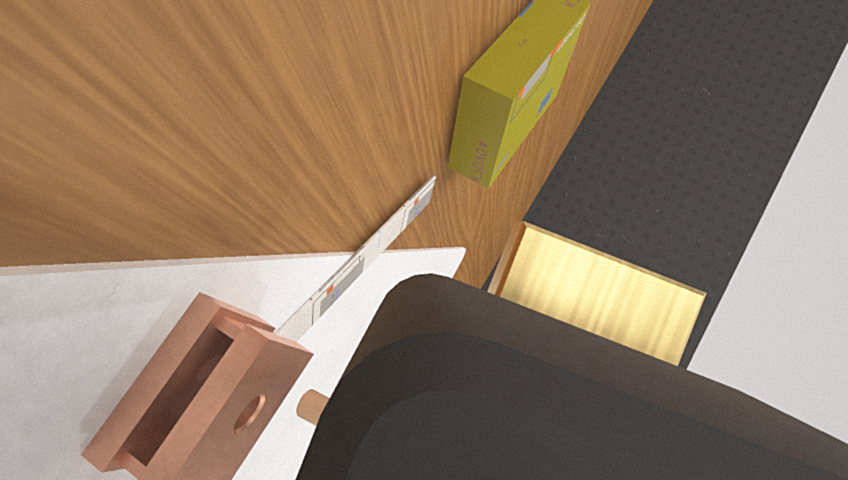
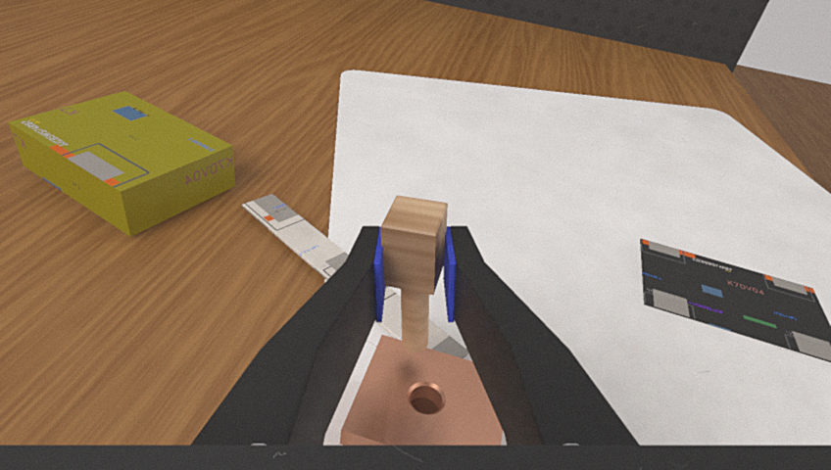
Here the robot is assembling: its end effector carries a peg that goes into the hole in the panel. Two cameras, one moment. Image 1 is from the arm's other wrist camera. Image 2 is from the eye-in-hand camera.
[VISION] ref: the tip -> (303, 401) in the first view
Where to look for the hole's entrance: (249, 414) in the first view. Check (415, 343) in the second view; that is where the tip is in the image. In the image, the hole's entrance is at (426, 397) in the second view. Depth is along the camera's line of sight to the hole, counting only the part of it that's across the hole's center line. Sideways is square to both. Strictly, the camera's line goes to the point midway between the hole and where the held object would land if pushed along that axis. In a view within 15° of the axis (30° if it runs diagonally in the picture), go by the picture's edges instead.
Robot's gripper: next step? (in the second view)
Tilt the peg's tail end 7.5° right and 3.9° away from the camera, pivoting on its tip. Shift the peg 7 mm right and 14 mm toward the camera. Then slide it straight in.
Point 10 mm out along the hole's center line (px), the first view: (279, 436)
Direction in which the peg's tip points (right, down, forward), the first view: [-0.89, -0.35, 0.28]
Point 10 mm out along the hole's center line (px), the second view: (431, 376)
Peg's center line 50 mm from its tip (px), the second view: (415, 214)
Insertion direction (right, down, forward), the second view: [-0.14, 0.79, 0.59]
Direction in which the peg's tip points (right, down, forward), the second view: [0.00, 0.78, 0.63]
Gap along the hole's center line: 7 mm
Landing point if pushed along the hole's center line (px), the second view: (412, 357)
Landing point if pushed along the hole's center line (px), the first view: (284, 388)
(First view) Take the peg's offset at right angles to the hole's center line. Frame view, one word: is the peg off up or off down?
up
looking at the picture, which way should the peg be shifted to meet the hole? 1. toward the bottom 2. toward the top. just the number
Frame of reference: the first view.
1
